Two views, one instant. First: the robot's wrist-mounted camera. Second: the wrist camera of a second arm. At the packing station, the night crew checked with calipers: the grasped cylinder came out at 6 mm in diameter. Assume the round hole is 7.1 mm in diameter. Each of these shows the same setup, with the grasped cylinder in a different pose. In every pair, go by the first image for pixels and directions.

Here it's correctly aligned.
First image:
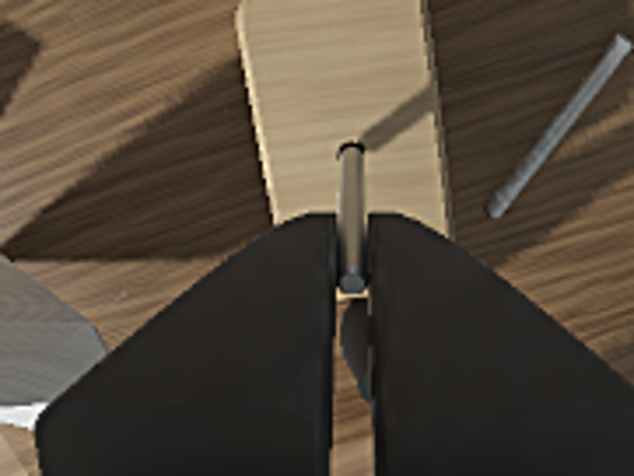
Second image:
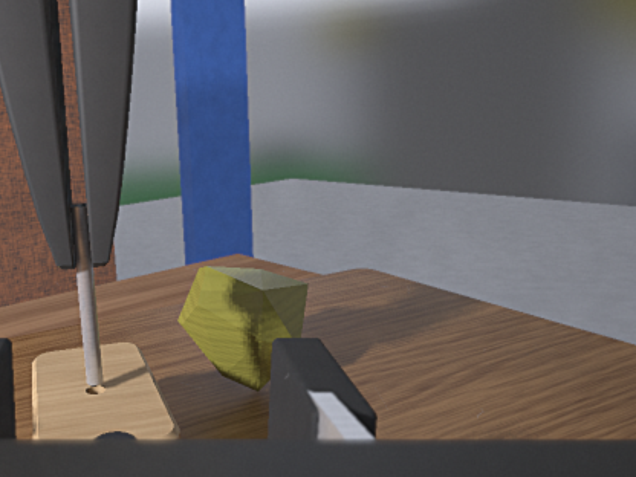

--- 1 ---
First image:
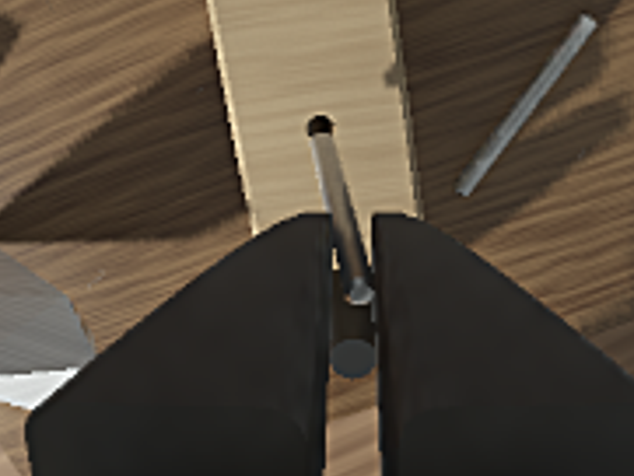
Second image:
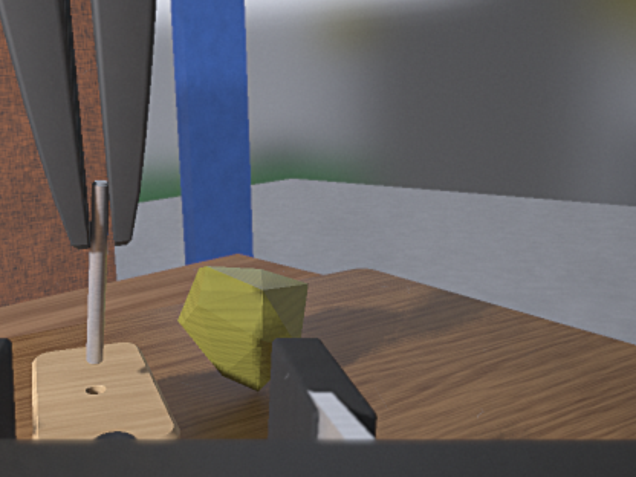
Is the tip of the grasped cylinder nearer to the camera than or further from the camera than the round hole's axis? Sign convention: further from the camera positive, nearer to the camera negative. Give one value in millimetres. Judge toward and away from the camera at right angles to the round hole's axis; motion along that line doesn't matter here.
0.0
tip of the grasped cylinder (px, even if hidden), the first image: (322, 141)
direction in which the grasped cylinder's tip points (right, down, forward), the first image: [-0.14, -0.50, 0.85]

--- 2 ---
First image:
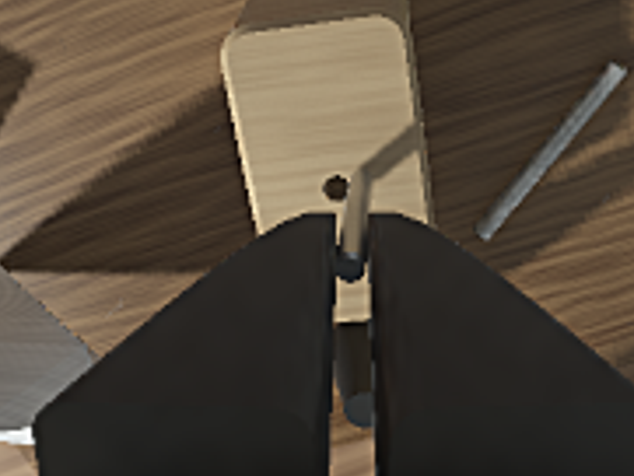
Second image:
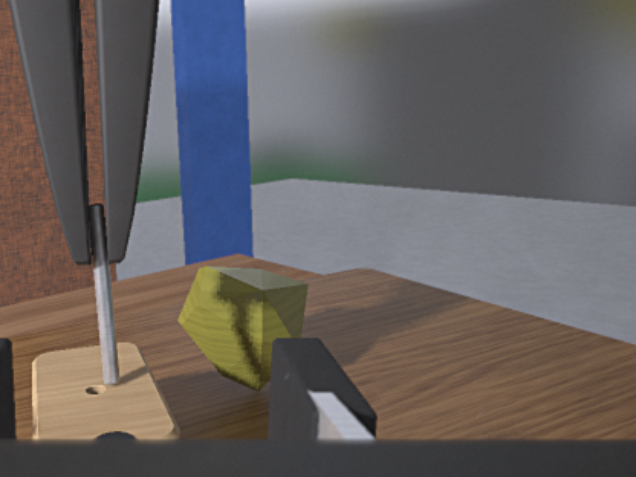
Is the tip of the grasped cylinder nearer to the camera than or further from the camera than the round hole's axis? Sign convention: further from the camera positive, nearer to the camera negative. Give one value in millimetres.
-3.2
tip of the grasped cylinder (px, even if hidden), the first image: (361, 180)
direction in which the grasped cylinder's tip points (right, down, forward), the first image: [0.04, -0.29, 0.96]
